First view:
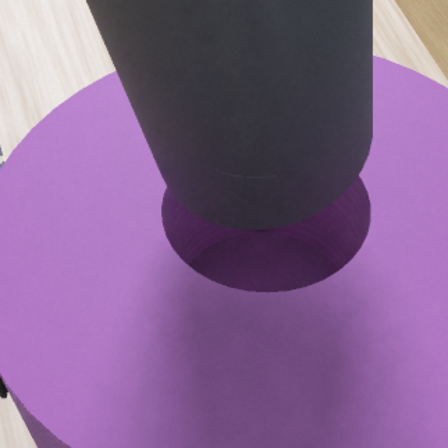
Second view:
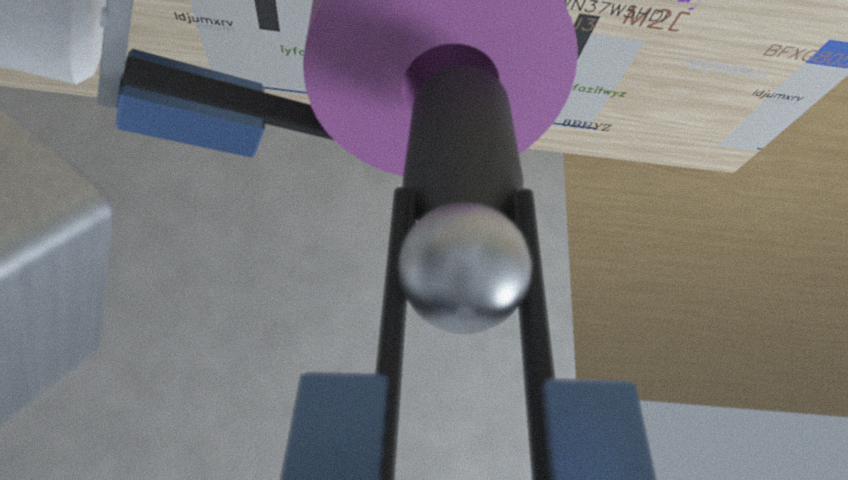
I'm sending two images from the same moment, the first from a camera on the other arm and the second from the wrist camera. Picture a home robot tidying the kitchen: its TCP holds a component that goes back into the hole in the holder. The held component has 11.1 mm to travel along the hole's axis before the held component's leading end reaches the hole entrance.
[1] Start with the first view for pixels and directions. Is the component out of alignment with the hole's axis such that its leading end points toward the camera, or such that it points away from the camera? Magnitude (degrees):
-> 10 degrees away
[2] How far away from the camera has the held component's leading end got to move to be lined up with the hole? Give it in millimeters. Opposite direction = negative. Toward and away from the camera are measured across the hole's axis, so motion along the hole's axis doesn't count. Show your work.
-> The first view: leading end at [262, 137], hole at [265, 206]
The second view: leading end at [461, 111], hole at [451, 87]
Let g be the gap along the axis, d the offset away from the first view's camera, and s the offset to the right in the first view
s ≈ -0.7 mm
In the first view it looks 8.8 mm out along the axis: 0.66 g + 0.75 d = 8.8
In the second view it looks 2.0 mm across the axis (right is positive): 0.8 d - 0.61 s = 2.0
Solving: g = 11.1 mm, d = 2.0 mm
Final answer: -2.0
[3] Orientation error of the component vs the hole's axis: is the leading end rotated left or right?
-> right
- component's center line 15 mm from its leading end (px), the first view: [245, 56]
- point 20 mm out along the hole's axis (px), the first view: [270, 93]
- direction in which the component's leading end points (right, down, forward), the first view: [0.19, 0.38, 0.91]
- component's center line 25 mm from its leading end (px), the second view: [461, 155]
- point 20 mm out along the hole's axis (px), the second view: [456, 130]
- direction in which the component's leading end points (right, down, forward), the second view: [0.04, -0.61, 0.79]
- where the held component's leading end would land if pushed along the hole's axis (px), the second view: [458, 88]
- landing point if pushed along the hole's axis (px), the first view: [260, 195]
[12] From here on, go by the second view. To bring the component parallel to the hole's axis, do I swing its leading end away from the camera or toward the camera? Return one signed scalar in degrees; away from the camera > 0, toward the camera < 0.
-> -13
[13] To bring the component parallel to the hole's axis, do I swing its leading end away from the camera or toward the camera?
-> toward
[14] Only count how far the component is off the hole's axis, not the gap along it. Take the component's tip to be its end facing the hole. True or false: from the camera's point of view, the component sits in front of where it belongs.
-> False
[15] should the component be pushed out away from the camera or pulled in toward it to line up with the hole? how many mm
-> pulled in toward the camera, 0.7 mm
